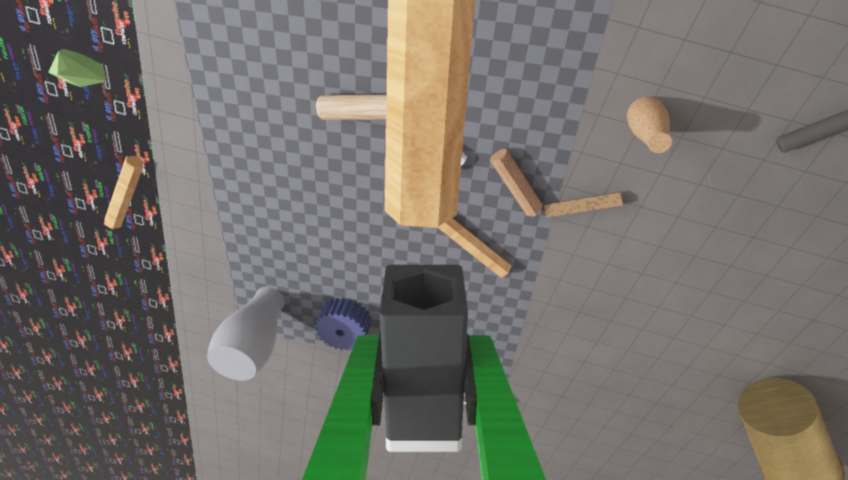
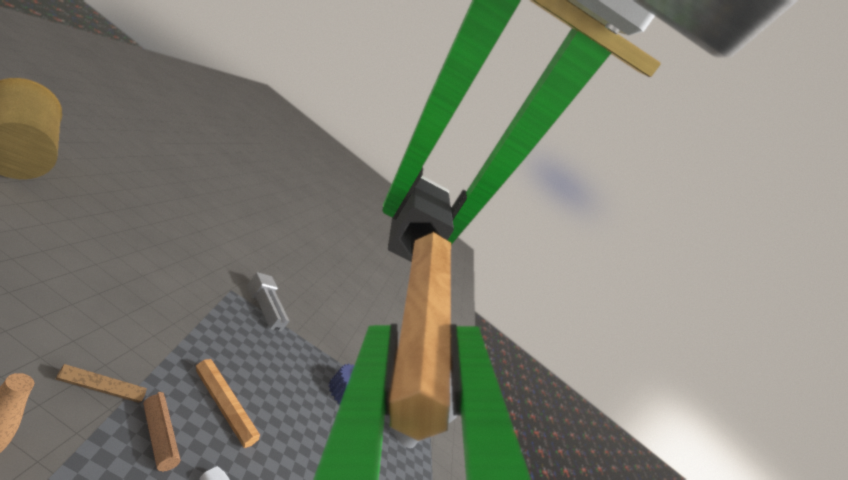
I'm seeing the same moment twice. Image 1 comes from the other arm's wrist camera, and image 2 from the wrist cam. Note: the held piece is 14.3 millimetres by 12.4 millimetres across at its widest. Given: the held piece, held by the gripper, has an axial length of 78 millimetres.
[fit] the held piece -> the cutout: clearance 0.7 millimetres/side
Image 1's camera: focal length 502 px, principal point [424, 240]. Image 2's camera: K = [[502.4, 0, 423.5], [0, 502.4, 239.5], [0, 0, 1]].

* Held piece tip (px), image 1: [420, 214]
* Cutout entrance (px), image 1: [423, 288]
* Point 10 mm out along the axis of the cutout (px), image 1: [423, 250]
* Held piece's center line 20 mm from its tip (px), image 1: [425, 113]
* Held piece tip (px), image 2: [432, 250]
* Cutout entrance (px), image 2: [420, 239]
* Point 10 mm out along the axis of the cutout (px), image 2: [420, 250]
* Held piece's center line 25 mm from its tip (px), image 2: [429, 287]
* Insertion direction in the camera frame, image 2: [0.00, -0.44, 0.90]
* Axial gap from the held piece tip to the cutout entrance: 0.0225 m
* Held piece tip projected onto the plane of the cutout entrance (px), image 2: [431, 224]
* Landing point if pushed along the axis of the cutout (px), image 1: [420, 307]

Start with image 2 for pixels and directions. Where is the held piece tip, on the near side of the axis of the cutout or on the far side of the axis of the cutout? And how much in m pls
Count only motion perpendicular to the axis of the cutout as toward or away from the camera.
0.0064 m to the near side

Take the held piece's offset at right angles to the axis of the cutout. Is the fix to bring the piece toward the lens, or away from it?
Away from the lens, 6.4 mm.

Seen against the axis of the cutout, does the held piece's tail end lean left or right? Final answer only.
Left

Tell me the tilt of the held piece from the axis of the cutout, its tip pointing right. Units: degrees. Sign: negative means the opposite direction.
3

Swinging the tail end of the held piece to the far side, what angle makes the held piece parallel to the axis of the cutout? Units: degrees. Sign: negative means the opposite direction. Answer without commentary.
1

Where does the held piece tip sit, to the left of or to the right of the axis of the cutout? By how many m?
0.0044 m right

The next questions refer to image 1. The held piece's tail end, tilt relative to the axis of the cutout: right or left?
Right

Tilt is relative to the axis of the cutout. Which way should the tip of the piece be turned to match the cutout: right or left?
Right
